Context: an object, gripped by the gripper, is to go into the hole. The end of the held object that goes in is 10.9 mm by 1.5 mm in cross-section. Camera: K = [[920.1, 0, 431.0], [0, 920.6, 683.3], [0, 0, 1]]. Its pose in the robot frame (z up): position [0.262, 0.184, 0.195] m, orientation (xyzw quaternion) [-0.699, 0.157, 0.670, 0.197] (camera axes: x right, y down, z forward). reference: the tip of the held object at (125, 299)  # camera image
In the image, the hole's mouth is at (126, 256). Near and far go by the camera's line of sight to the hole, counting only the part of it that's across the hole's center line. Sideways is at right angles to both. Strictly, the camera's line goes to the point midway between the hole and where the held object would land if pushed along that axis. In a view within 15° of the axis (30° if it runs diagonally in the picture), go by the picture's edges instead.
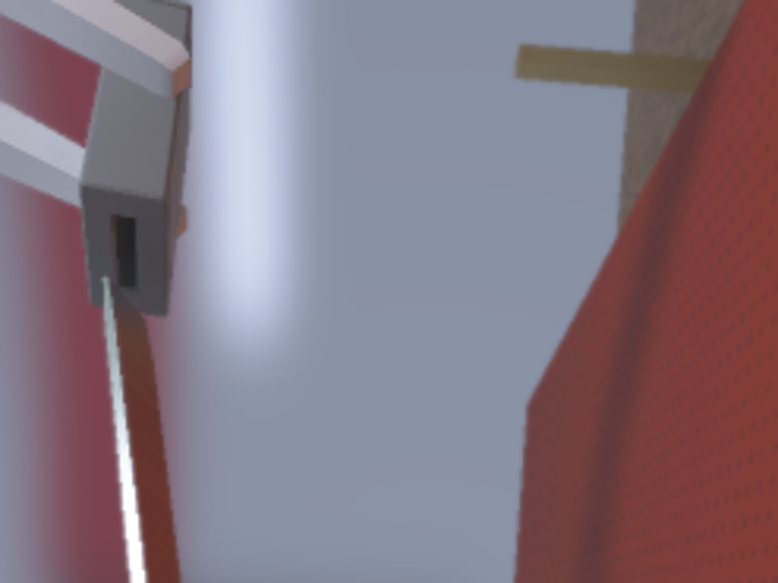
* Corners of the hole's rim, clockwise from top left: (114, 217), (134, 221), (137, 291), (118, 288)
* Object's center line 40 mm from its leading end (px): (153, 544)
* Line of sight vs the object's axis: 49.5 deg
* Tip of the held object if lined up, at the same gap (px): (123, 274)
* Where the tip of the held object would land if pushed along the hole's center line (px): (127, 281)
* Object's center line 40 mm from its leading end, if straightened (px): (91, 521)
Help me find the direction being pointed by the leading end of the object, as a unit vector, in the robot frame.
[0.20, 0.95, 0.24]
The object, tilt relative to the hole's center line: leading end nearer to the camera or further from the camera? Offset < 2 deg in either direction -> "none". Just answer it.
Nearer
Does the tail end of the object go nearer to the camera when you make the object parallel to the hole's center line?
Yes
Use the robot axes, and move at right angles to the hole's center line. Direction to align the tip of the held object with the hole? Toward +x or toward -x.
+x
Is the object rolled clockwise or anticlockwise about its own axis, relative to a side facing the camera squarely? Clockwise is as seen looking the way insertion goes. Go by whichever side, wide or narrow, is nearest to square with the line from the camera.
Anticlockwise
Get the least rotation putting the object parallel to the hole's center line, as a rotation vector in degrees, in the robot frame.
[-9, -1, 9]
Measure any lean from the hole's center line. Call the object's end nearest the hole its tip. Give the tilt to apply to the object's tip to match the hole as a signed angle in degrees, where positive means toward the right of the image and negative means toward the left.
+11.8°
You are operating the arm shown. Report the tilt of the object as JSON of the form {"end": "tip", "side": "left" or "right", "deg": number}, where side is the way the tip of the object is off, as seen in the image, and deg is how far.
{"end": "tip", "side": "left", "deg": 11.8}
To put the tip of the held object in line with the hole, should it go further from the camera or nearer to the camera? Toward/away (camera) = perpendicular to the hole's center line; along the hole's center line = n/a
Nearer
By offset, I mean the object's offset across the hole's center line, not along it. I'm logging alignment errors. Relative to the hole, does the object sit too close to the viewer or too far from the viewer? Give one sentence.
It sits too far from the viewer.
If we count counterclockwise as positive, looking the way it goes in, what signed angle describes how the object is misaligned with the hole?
28.4°
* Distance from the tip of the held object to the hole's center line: 4.5 mm
